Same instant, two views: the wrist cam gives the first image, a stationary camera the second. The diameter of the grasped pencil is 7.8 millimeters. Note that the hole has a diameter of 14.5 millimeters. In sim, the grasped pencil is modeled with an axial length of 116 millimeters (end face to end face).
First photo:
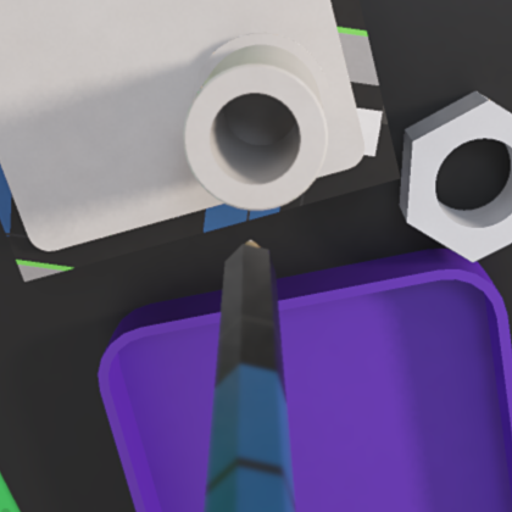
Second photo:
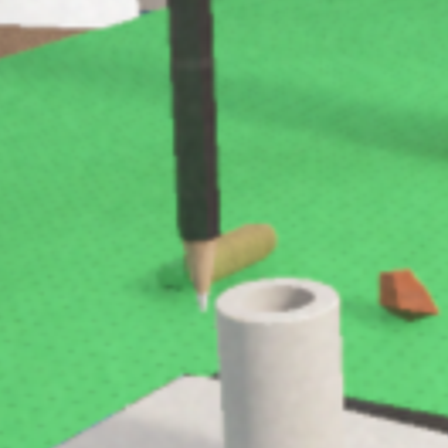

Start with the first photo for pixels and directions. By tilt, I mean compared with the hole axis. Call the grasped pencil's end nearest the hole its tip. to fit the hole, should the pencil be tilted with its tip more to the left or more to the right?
right
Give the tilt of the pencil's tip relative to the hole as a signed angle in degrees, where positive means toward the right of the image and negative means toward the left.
-2.0°
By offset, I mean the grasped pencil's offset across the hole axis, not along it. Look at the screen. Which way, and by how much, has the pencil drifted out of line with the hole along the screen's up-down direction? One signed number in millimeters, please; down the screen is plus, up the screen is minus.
+16.3 mm
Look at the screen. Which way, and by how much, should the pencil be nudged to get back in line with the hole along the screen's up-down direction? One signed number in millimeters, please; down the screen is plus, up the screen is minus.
-16.3 mm
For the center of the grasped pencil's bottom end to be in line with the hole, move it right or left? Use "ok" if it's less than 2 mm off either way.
ok
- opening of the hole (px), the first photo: (255, 139)
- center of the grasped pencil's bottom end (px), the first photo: (250, 242)
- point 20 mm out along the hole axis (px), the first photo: (250, 164)
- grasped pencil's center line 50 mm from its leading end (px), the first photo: (250, 359)
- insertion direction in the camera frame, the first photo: [0.04, -0.38, 0.92]
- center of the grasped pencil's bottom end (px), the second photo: (202, 310)
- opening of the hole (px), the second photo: (276, 298)
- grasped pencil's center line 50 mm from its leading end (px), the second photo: (191, 37)
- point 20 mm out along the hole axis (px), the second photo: (271, 195)
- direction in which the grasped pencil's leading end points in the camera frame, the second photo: [0.02, 0.97, 0.25]
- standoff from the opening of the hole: 2.0 mm
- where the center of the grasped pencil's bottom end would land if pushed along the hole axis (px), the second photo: (203, 320)
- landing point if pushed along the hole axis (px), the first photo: (250, 239)
